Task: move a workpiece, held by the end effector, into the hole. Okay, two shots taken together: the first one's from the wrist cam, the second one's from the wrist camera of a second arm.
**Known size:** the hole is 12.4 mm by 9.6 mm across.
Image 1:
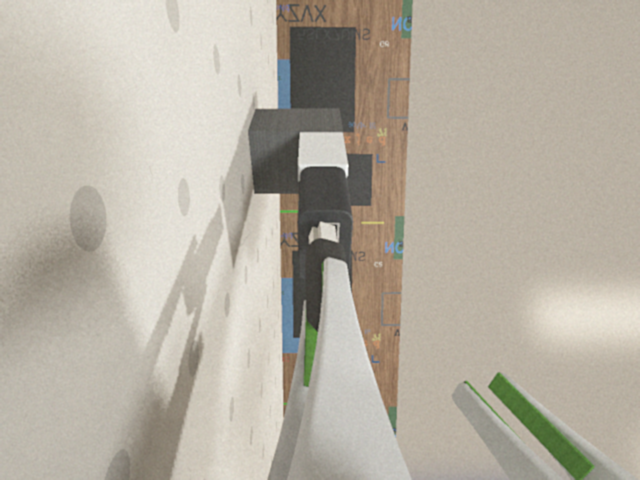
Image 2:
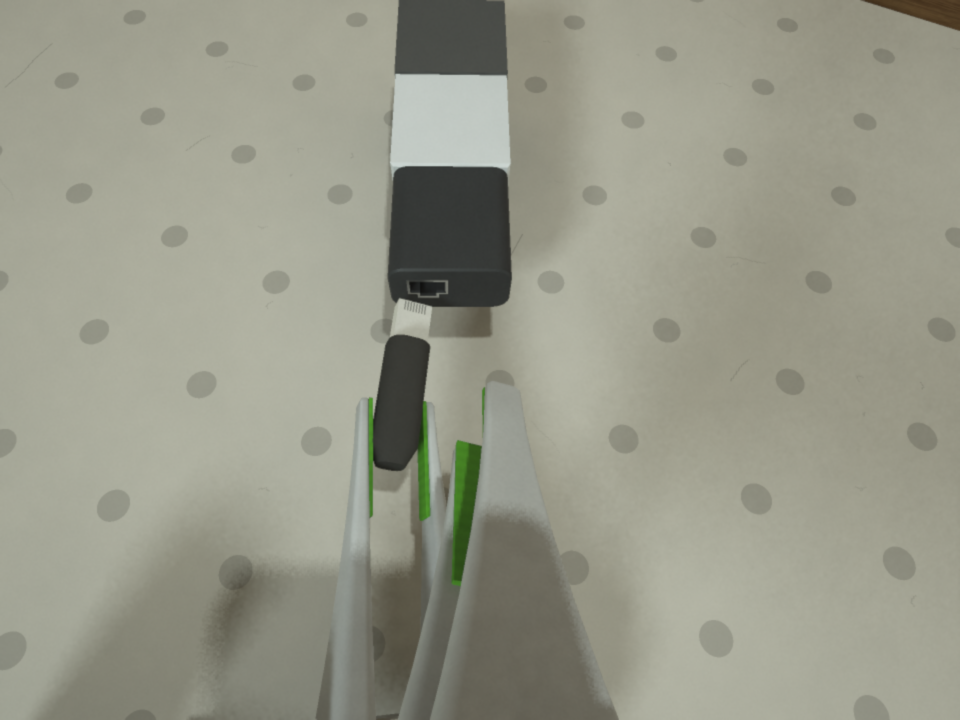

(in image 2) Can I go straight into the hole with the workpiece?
Not yet. Tilt the workpiece's back end 5° right, pivoting on its tip. Turn it 19° counterclockwise, as seen from its back end. Move the workpiece 5 mm right and 3 mm closer to the camera. Then push it straight in.
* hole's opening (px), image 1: [328, 235]
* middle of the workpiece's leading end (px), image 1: [322, 234]
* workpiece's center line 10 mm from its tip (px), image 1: [324, 246]
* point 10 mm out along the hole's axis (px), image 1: [329, 249]
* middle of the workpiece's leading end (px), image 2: [413, 306]
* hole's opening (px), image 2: [427, 287]
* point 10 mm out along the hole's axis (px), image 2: [426, 312]
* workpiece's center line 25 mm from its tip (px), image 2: [403, 372]
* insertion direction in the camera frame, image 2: [-0.01, -0.91, 0.42]
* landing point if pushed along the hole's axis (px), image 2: [413, 291]
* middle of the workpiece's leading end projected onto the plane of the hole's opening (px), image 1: [322, 227]
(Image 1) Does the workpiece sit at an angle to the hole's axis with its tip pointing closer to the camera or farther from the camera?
farther
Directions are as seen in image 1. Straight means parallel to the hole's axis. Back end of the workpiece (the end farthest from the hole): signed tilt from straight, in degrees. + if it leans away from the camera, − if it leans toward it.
-5°
